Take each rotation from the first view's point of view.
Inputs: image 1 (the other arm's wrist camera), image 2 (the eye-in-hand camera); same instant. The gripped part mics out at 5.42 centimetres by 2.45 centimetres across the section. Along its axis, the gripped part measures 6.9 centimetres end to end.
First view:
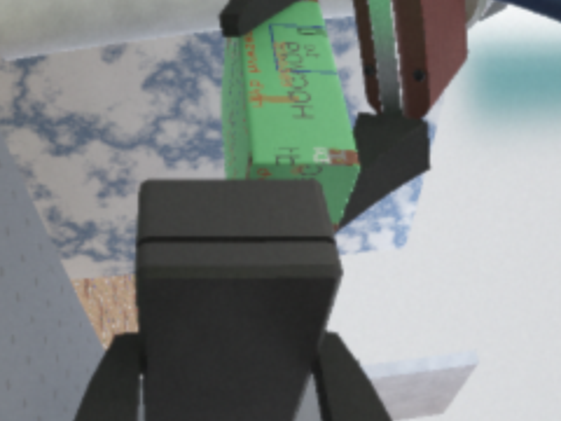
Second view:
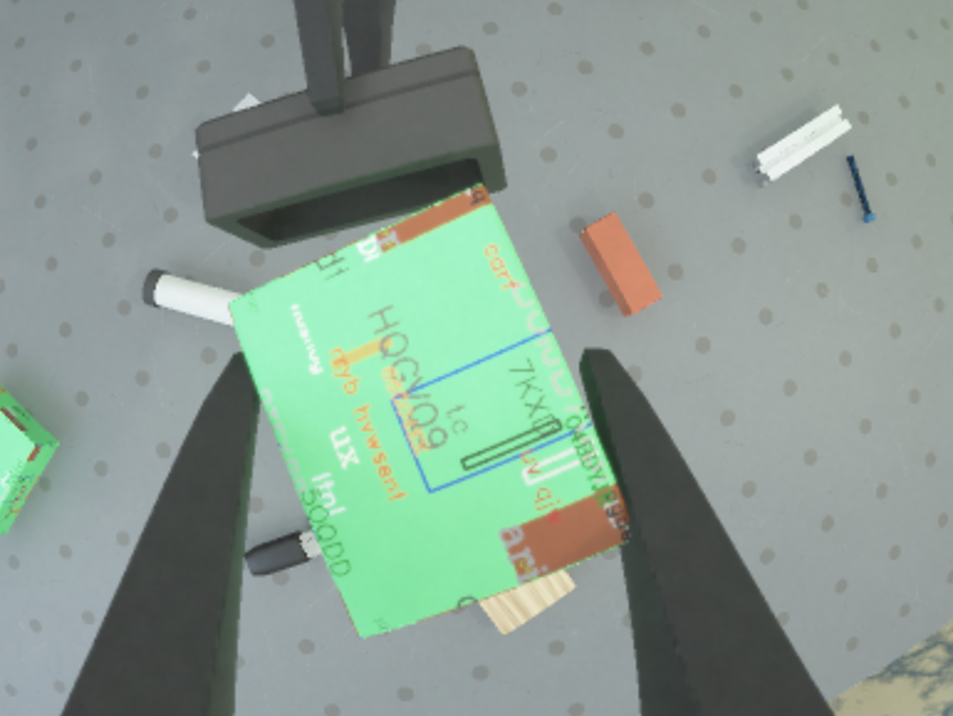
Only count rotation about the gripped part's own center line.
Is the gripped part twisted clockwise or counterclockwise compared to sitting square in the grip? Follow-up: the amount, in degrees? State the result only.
Clockwise, 15.6 degrees
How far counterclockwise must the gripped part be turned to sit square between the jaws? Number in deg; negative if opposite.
+15.6
